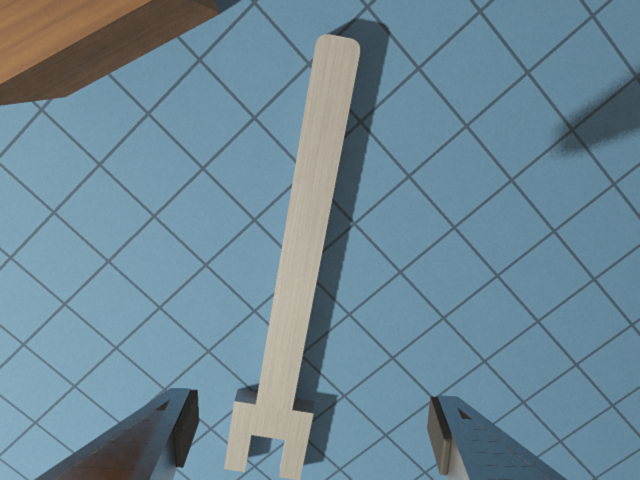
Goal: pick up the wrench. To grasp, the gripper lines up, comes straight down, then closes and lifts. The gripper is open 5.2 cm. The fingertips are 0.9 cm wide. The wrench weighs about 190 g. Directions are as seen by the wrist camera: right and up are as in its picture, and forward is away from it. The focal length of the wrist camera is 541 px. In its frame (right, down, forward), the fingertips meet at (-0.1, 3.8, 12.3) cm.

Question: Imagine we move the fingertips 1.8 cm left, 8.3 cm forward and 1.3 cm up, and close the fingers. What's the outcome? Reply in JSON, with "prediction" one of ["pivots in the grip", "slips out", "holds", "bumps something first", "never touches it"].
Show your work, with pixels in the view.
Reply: Open fingertips: (201, 305) and (338, 309)
Their height above the table: 0.4 cm
Way in: clear.
The fingers overlap it by 0.4 cm from their tips.
Width at the pads: 1.5 cm
Once gripped, the pads press on it about 5° from head-on.
Weight: about 190 g
Center of mass: (292, 299), 0.3 cm horizontally from the middle of where it's gripped
The pads can hold that.
Answer: {"prediction": "holds"}

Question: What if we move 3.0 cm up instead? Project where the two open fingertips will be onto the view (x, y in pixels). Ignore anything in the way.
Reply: (199, 272) and (428, 279)

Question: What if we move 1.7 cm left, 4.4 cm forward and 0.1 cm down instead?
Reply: (175, 364) and (343, 369)

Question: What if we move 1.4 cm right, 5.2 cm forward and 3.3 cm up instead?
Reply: (278, 253) and (439, 257)

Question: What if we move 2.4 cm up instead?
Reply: (199, 299) and (428, 306)
